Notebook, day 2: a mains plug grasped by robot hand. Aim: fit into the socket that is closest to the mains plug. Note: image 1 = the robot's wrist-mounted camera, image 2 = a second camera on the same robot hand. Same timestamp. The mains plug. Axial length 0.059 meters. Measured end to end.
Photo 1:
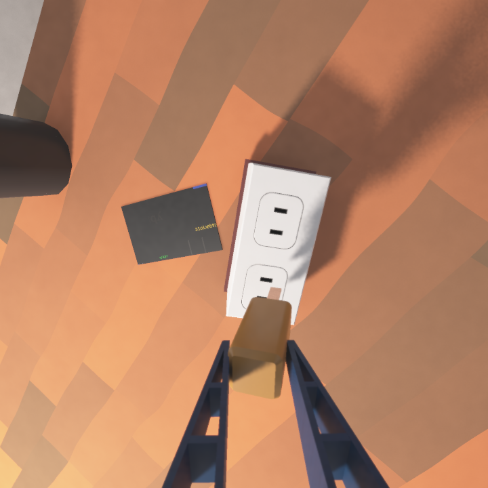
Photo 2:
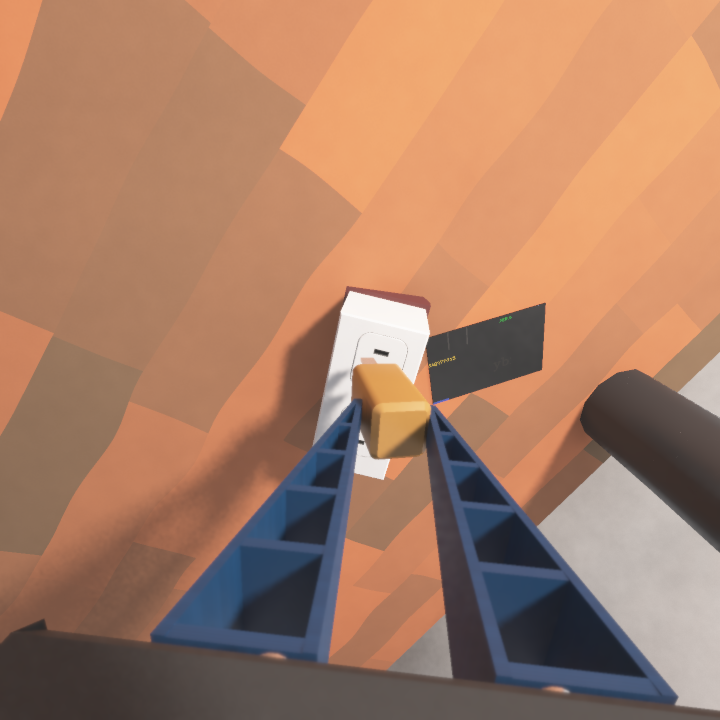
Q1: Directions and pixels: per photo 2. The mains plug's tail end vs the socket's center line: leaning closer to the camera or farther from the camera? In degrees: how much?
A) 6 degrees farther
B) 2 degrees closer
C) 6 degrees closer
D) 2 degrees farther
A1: C
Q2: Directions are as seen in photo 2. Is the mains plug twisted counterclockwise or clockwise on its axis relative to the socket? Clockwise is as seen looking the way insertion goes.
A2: counterclockwise
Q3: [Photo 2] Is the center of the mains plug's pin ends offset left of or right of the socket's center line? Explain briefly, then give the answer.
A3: Tip at (365, 370), socket at (378, 364)
Gap along the axis ≈ 10.4 mm
Pushed straight in, it lands at (367, 361)
Its miss has a component of 10.9 px left
Scale that way ≈ 1.98 px/mm
Offset = 10.9 / 1.98 = 5.5 mm
Answer: left
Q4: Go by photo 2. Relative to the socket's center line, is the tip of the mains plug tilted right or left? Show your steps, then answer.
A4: Tip at (365, 370)
50 mm back along its center line: (394, 421)
If it were straight, that would be at (355, 430)
The difference has a component of 37.9 px right
At about 2.71 px/mm, that's 37.9 / 2.71 = 14.0 mm
Its tail end leans asin(14.0 / 50) = 16° that way, so its tip points left
Answer: left
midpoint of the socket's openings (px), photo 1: (264, 289)
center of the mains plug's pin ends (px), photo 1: (275, 298)
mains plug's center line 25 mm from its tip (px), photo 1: (268, 324)
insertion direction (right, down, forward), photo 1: [-0.04, -0.28, 0.96]
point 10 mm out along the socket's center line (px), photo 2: (377, 372)
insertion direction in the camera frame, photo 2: [0.09, -0.41, 0.91]
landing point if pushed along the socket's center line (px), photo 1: (273, 290)
